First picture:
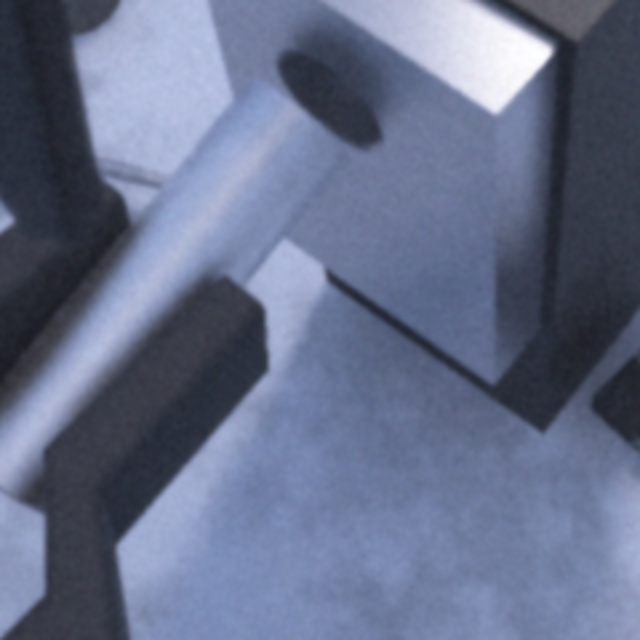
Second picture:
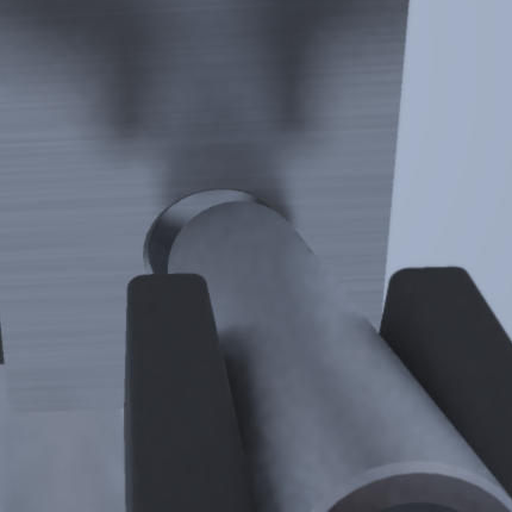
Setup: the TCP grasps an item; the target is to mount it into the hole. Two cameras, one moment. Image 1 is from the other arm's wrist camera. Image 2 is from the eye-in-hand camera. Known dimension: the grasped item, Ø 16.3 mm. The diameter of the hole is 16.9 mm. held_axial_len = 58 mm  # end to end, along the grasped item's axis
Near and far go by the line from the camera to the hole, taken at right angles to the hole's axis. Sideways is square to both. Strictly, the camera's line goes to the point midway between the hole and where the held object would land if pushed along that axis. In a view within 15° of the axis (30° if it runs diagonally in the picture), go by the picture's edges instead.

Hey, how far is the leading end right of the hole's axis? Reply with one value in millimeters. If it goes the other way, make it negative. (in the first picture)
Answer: -1

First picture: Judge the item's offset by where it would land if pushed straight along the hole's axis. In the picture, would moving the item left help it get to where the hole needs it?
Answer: No

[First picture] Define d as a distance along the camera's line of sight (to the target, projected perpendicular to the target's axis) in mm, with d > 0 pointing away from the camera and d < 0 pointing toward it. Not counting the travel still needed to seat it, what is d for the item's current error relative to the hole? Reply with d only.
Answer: 1

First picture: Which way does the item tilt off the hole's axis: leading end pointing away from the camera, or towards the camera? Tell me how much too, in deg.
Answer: towards, 15.9 degrees

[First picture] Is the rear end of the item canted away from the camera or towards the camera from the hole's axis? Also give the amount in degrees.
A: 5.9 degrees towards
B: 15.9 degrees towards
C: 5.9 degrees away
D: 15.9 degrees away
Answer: D
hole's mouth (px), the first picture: (329, 101)
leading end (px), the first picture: (301, 115)
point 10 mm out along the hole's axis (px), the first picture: (278, 154)
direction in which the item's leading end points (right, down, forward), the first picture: [0.60, -0.78, 0.17]
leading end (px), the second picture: (237, 268)
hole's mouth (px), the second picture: (218, 252)
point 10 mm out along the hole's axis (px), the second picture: (231, 305)
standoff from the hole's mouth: 4 mm
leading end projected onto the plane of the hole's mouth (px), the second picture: (232, 249)
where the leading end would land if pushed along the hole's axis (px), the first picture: (320, 96)
